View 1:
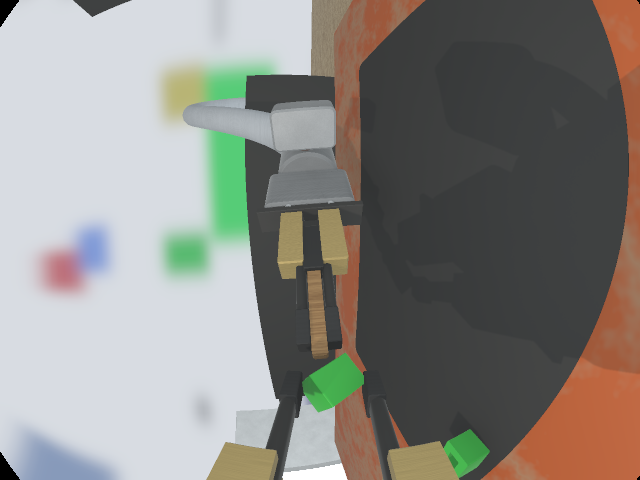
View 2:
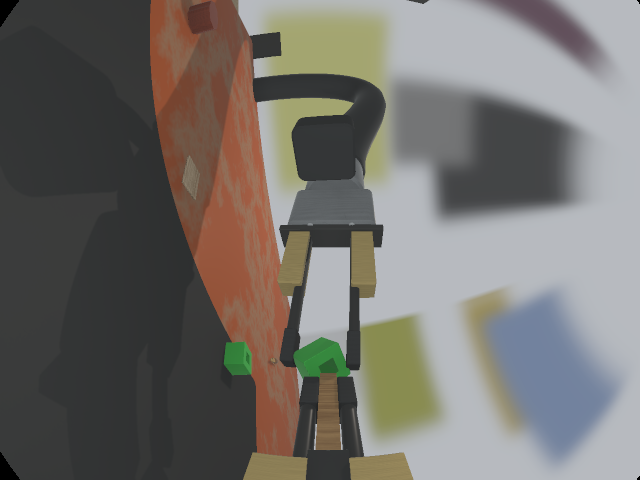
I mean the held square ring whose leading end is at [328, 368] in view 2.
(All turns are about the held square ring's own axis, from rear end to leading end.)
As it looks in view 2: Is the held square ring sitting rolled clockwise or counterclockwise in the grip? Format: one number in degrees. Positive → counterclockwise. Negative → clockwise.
25

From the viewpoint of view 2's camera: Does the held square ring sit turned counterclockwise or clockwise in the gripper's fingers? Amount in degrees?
counterclockwise, 25°

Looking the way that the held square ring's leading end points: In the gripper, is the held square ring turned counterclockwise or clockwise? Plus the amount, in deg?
clockwise, 25°
